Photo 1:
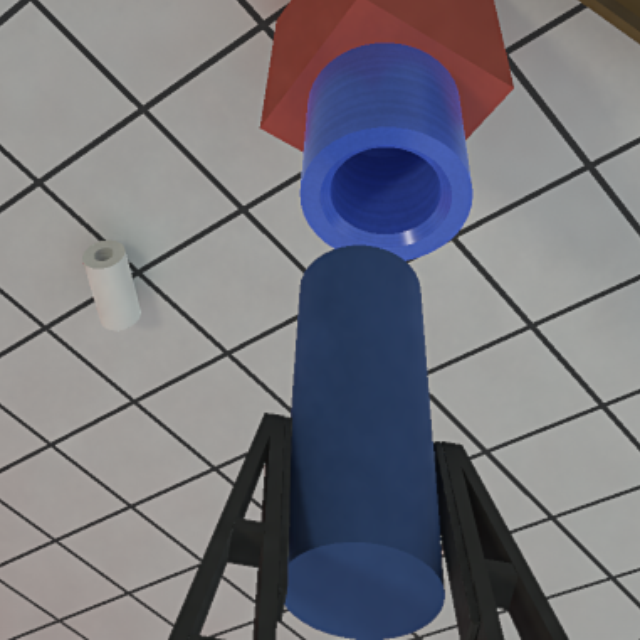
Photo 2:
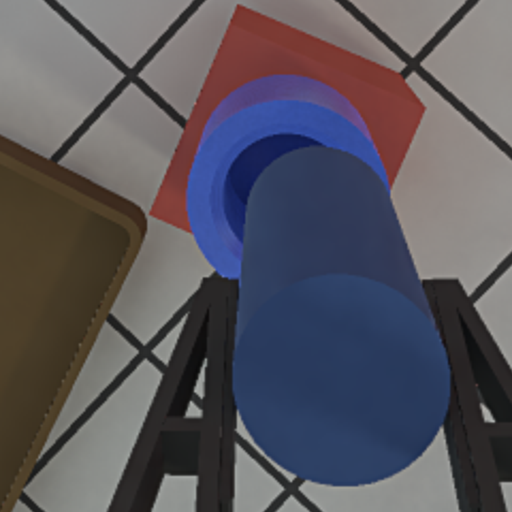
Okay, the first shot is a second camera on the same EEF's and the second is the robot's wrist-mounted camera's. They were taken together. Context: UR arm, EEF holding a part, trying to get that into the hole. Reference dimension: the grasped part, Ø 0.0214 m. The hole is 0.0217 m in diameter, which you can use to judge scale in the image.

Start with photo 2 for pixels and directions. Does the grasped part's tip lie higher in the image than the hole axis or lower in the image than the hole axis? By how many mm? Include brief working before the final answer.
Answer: Leading end at [319, 219], hole at [287, 201]
Gap along the axis ≈ 24.5 mm
Pushed straight in, it lands at [314, 182]
Its miss has a component of 18.7 px toward the top of the picture
Scale that way ≈ 6.05 px/mm
Offset = 18.7 / 6.05 = 3.1 mm
So: Higher, 3.1 mm

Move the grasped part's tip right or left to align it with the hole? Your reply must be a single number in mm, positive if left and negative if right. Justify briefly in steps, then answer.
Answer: Leading end at [319, 219], hole at [287, 201]
Gap along the axis ≈ 24.5 mm
Pushed straight in, it lands at [314, 182]
Its miss has a component of 26.3 px right
Scale that way ≈ 6.11 px/mm
Offset = 26.3 / 6.11 = 4.3 mm
So: 4.3

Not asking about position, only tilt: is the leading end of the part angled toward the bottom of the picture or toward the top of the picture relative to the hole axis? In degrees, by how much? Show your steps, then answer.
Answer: Leading end at [319, 219]
50 mm back along its center line: [336, 349]
If it were straight, that would be at [336, 335]
The difference has a component of 14.2 px toward the bottom of the picture
At about 9.43 px/mm, that's 14.2 / 9.43 = 1.5 mm
Its back end leans asin(1.5 / 50) = 2° that way, so its leading end points toward the top of the picture
So: Up, 2°
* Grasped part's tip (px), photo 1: [359, 292]
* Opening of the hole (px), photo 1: [385, 198]
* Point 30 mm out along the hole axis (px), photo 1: [388, 305]
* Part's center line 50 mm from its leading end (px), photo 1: [360, 537]
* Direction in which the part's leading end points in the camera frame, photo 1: [0.11, -0.55, 0.82]
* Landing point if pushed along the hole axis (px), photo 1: [360, 206]

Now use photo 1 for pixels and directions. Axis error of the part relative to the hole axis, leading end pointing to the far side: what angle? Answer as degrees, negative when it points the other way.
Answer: 2

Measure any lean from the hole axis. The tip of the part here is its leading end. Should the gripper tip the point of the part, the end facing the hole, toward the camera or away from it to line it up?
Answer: Toward the camera
